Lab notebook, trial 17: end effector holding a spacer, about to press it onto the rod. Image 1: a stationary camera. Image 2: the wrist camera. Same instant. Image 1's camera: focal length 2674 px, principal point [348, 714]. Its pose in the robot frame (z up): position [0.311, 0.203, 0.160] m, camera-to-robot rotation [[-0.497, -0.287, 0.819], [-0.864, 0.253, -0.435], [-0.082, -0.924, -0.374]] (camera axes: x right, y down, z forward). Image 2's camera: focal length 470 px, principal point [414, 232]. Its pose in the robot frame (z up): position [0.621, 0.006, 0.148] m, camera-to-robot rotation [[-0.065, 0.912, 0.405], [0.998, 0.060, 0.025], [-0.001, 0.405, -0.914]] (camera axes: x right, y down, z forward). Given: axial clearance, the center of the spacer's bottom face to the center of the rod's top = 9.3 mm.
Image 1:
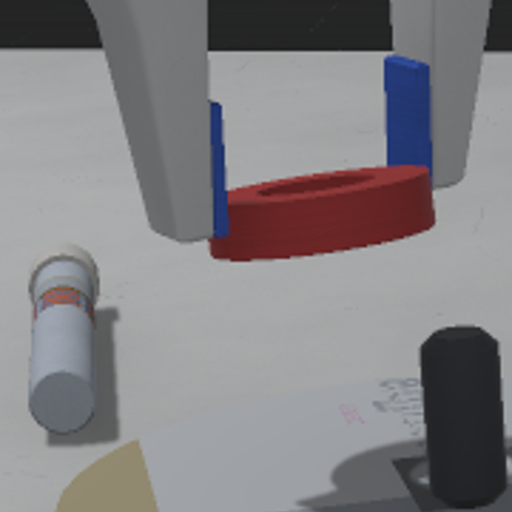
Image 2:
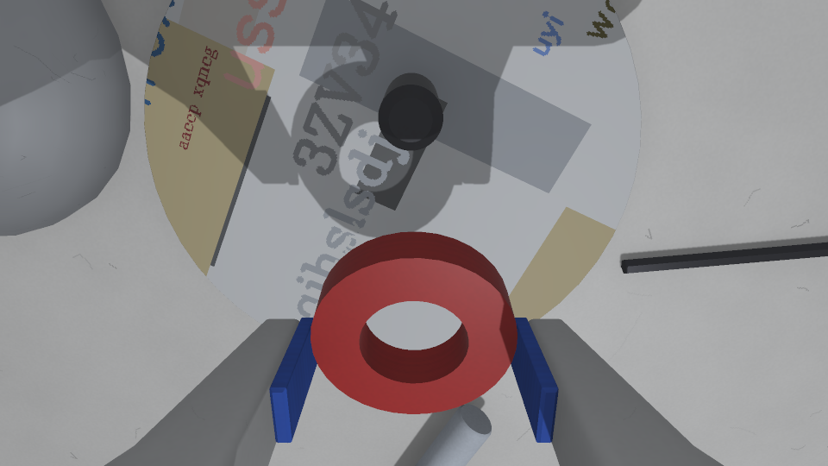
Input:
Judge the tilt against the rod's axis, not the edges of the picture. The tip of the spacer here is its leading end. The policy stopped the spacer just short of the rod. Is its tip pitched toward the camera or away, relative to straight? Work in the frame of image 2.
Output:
Its tip is pitched toward the camera.

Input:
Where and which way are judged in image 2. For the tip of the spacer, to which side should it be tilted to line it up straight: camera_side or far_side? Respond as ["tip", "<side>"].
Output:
["tip", "far_side"]

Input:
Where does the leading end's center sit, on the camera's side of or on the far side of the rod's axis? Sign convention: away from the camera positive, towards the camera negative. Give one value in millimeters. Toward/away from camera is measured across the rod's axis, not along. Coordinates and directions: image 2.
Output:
+33.4

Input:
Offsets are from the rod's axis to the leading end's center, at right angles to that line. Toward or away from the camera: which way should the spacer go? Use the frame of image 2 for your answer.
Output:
Toward the camera

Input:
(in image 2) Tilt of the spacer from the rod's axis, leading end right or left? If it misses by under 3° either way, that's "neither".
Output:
neither

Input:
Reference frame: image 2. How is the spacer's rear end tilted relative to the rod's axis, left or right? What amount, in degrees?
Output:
0°

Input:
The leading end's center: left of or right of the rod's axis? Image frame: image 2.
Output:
right

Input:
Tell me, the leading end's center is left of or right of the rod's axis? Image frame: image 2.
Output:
right
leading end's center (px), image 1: [323, 239]
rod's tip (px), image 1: [458, 332]
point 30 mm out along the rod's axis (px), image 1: [443, 123]
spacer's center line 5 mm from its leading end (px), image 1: [318, 207]
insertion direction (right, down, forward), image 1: [0.08, 0.92, 0.37]
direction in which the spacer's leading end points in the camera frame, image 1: [0.14, 0.95, 0.29]
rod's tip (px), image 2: [410, 120]
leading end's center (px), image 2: [414, 312]
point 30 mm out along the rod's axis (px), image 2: [408, 169]
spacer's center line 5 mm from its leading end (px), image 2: [414, 331]
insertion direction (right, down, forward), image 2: [0.00, -0.41, 0.91]
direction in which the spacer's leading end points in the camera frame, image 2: [0.00, -0.50, 0.87]
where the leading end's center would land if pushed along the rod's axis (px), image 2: [414, 287]
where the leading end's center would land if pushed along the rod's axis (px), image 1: [328, 299]

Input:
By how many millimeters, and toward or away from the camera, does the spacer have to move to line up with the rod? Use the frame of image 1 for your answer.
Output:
27.5 mm toward the camera.

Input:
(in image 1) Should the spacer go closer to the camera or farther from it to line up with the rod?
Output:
Closer
